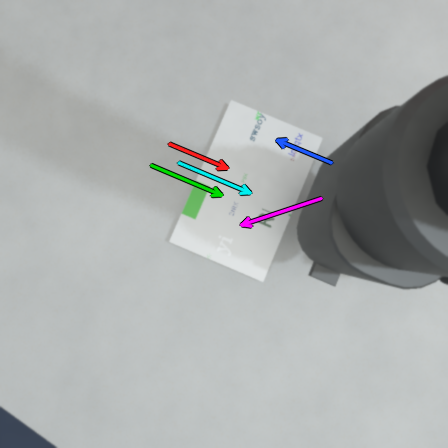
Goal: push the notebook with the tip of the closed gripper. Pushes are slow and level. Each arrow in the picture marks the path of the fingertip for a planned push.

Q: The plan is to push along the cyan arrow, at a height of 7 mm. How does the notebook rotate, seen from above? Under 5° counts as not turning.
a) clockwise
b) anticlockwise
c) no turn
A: c
